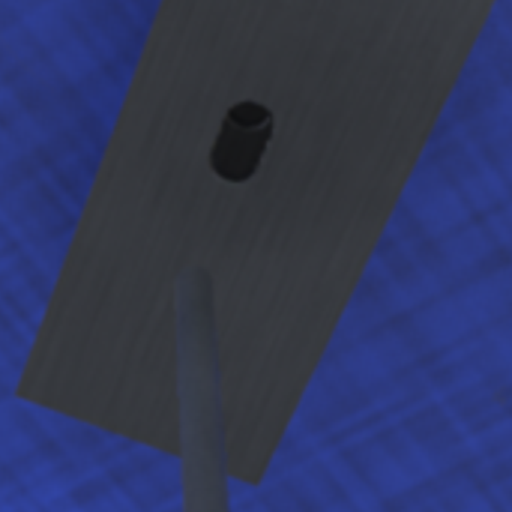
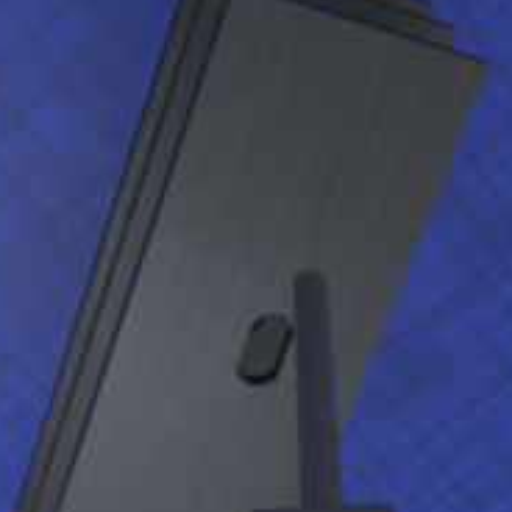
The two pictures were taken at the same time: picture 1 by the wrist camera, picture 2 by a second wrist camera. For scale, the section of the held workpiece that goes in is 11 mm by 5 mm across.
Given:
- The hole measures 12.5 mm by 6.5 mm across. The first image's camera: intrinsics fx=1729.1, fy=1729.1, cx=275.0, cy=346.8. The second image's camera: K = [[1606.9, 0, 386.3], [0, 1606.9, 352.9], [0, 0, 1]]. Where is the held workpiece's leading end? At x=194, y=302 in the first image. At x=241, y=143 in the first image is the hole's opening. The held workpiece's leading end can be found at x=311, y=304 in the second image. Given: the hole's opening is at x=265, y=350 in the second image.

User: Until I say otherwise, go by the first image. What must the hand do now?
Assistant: Tilt the held workpiece's tail end 8.4° left and 4.1° away from the camera, pivoting on its tip. Roll it 22.8° clockwise, as seen from its tail end. Shift the held workpiece 1 mm right and 16 mm towards the camera. Then slide it straight in.

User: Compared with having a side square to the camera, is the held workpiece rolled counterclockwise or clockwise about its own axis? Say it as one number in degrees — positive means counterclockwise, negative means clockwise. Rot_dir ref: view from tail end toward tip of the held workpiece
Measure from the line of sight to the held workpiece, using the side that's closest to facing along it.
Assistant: 0.0
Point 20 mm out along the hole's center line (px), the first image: x=224, y=210
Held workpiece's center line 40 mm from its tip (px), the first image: x=204, y=470
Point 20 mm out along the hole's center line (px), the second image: x=287, y=413
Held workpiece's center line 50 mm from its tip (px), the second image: x=322, y=506
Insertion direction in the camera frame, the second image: [-0.22, -0.46, 0.86]
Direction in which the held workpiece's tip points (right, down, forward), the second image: [-0.07, -0.50, 0.86]
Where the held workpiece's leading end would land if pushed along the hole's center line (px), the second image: x=291, y=256
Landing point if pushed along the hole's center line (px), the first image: x=210, y=243

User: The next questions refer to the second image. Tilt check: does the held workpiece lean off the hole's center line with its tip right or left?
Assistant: Right

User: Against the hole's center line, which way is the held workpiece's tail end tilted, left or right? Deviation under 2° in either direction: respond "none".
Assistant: Left
